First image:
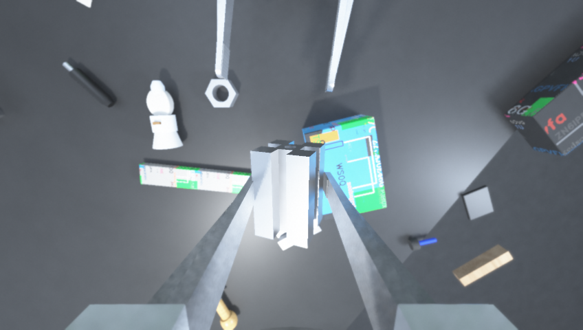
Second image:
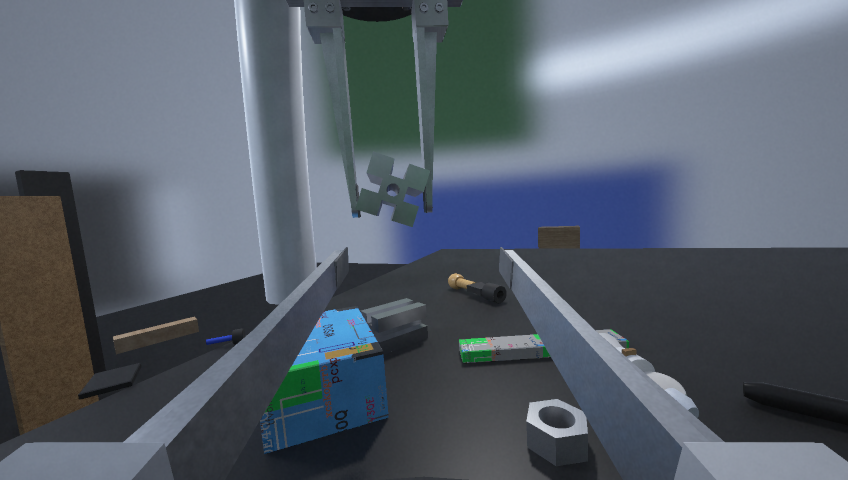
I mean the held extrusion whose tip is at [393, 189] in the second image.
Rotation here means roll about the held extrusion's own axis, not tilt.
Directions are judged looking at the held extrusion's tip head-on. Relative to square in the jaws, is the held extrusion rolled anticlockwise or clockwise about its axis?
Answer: Clockwise
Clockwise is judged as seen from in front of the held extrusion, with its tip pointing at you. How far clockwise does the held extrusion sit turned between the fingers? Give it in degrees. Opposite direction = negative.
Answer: 22
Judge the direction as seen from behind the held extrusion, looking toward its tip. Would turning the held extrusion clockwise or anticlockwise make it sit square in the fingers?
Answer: Clockwise
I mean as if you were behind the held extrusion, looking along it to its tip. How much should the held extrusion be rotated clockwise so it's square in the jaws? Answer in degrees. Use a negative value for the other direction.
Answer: 22
